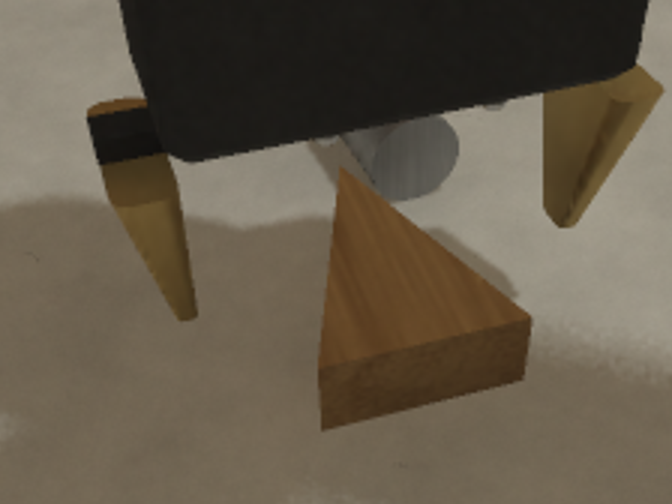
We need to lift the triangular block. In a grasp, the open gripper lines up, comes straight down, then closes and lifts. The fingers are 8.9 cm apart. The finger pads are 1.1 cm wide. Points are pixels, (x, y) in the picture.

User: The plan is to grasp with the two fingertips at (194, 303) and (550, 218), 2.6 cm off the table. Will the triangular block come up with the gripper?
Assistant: No.
